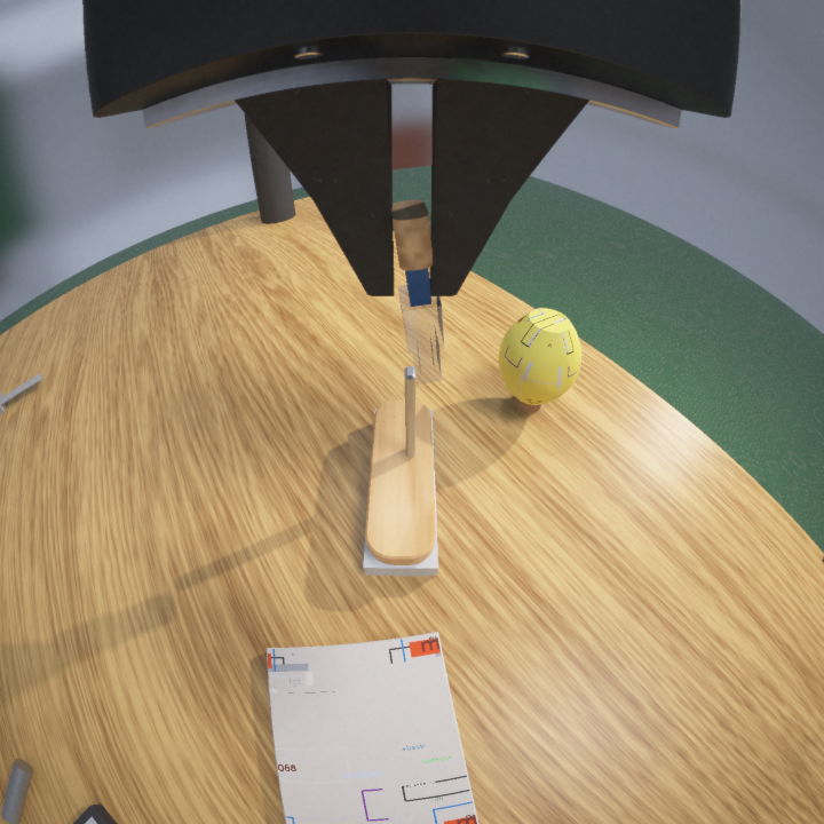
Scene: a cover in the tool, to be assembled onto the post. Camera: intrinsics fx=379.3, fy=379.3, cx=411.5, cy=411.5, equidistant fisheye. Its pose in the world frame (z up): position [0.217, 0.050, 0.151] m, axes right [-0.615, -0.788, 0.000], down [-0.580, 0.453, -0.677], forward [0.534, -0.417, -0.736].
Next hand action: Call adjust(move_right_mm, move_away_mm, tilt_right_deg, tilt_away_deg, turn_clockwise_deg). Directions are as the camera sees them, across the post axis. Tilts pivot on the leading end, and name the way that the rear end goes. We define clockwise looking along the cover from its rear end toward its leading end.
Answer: adjust(-5.9, 5.0, 6, 5, 6)

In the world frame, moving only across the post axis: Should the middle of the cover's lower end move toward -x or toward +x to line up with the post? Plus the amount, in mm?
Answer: +x, 7.6 mm

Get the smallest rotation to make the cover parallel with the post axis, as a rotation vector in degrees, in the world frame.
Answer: [8, 1, 0]

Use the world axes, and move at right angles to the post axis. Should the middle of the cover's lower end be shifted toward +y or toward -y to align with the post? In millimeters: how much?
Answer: +y, 1.4 mm

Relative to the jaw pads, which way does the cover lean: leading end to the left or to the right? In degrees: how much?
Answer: right, 6°

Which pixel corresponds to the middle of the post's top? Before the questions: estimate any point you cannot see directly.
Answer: [410, 370]

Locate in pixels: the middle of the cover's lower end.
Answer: [427, 370]

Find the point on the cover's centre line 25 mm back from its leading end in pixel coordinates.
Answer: [420, 311]

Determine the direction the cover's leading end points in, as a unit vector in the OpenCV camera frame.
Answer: [0.10, 0.60, 0.79]

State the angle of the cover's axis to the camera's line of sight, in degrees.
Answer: 44°

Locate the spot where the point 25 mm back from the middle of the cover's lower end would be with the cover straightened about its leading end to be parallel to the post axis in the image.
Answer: [429, 307]

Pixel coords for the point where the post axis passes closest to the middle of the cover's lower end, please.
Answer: [410, 361]
